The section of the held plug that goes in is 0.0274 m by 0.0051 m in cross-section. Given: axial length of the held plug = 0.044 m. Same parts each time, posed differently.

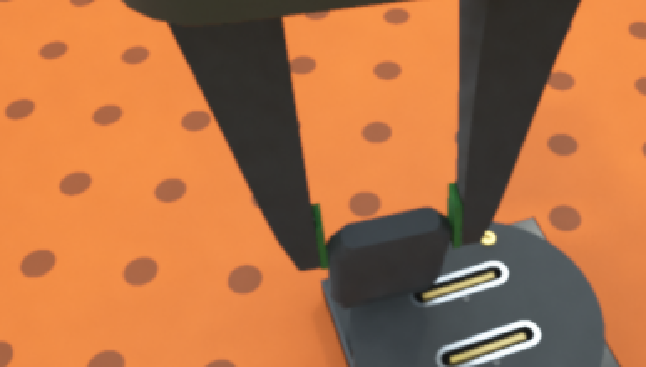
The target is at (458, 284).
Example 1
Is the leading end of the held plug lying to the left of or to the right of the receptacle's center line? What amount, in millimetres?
21.4 mm left
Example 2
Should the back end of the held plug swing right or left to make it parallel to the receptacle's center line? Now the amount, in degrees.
4 deg left
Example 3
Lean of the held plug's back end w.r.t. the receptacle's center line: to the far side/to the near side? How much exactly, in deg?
13 deg to the near side
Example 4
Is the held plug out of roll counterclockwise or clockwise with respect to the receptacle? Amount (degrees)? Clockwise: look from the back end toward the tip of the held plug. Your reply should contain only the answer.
4 deg clockwise
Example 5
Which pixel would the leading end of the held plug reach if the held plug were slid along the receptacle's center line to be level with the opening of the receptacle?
(384, 296)

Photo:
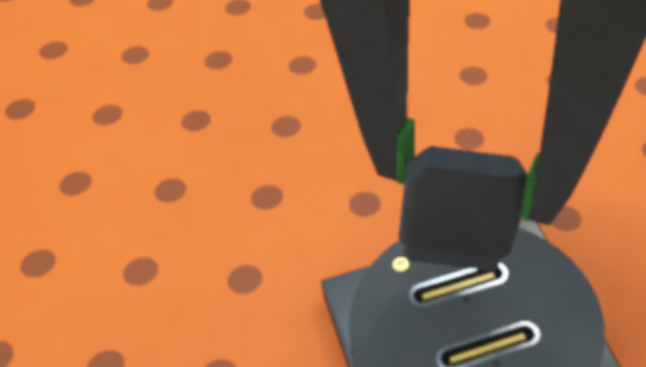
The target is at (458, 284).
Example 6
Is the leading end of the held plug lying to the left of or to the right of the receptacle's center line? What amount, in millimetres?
2.7 mm left
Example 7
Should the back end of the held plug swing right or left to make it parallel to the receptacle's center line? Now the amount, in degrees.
5 deg left
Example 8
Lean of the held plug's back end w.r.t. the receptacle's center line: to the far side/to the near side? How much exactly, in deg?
3 deg to the near side
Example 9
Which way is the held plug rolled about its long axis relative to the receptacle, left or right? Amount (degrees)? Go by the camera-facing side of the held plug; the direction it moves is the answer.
25 deg left
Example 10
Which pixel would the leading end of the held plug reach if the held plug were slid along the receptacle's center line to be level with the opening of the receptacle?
(449, 278)

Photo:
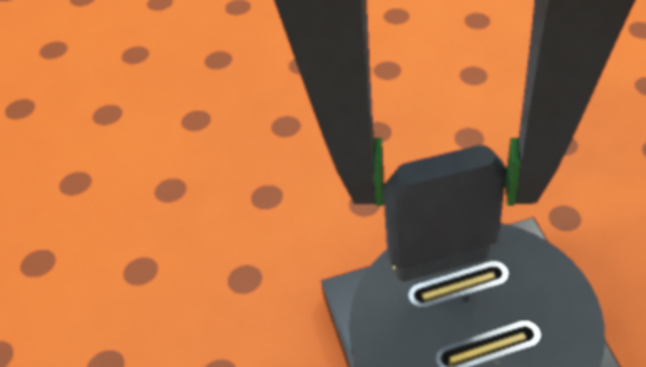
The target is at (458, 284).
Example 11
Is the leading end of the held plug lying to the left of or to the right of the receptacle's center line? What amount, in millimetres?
4.9 mm left
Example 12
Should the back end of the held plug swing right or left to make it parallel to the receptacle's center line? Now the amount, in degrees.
0 deg
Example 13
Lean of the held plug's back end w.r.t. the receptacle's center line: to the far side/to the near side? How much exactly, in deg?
2 deg to the near side
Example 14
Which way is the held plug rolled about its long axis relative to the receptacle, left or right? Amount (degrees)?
3 deg left
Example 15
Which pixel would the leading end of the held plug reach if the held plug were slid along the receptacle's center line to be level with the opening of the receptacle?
(441, 285)

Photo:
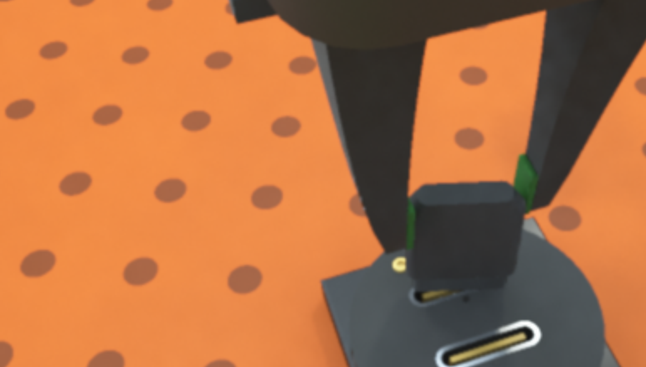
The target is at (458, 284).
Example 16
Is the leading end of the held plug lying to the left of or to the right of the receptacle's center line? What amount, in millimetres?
0.1 mm right
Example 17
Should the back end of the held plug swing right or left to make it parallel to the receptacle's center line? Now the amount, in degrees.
0 deg
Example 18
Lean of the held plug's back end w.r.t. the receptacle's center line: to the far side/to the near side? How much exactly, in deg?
3 deg to the near side
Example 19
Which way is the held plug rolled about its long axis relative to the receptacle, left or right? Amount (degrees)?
17 deg left
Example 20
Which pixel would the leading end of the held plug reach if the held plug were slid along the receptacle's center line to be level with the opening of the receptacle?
(459, 283)

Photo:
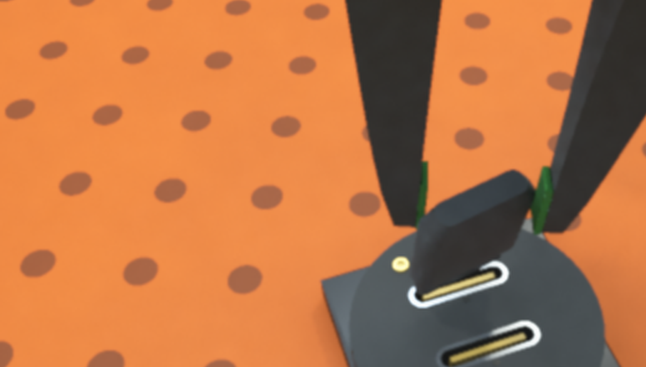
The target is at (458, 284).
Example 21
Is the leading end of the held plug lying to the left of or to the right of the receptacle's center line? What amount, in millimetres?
0.4 mm left
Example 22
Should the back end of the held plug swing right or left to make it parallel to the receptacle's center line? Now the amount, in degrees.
6 deg left
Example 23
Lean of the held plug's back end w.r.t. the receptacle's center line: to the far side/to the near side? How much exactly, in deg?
12 deg to the near side
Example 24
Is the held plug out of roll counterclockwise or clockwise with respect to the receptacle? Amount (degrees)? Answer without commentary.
9 deg counterclockwise
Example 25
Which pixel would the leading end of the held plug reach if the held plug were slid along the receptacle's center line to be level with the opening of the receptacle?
(457, 290)
